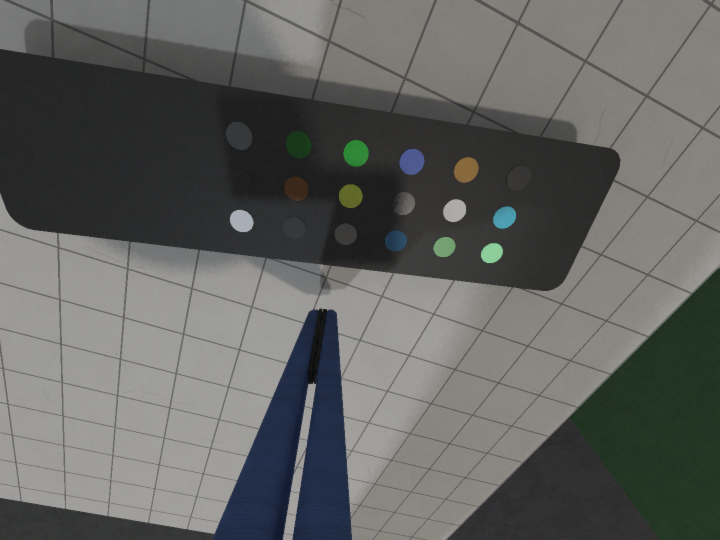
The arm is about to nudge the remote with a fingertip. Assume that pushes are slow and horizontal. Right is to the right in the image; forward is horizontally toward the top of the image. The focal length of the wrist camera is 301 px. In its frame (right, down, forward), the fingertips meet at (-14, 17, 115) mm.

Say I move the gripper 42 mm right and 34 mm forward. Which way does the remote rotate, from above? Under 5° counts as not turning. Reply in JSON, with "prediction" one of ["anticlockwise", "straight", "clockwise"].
{"prediction": "anticlockwise"}
